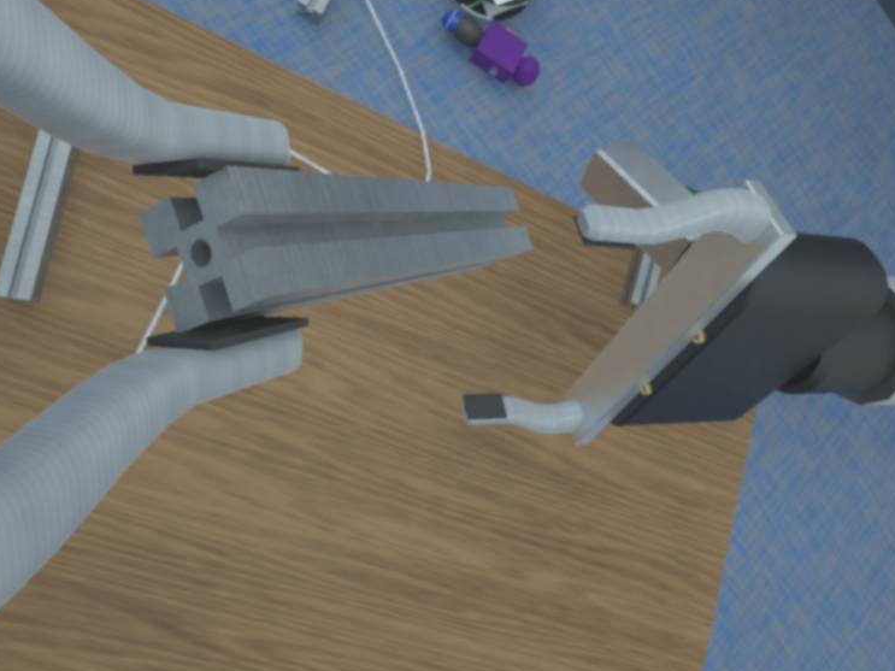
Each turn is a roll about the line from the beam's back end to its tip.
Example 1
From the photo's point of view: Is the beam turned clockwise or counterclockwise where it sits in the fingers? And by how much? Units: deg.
counterclockwise, 18 degrees
